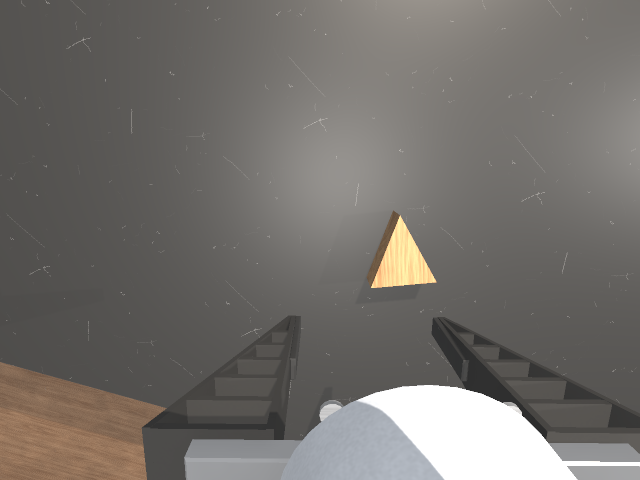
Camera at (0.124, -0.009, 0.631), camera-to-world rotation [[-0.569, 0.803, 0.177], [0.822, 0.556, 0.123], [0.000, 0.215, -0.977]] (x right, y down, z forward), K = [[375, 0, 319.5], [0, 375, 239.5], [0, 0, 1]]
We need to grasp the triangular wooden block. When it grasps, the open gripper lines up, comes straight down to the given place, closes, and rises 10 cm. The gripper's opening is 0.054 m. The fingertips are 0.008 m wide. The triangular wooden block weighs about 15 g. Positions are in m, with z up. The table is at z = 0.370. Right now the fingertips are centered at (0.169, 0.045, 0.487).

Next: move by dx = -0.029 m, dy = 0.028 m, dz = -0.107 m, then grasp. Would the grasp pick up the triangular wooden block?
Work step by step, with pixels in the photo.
Open fingertips: (365, 245) and (444, 246)
Their height above the table: 0.010 m
Way in: clear.
The fingers overlap it by 0.013 m from their tips.
Width at the pads: 0.024 m
Once gripped, the pads press on it about 25° from head-on.
Weight: about 15 g
Center of mass: (398, 257), 0.008 m horizontally from the middle of where it's gripped
The pads can hold that.
Answer: Yes
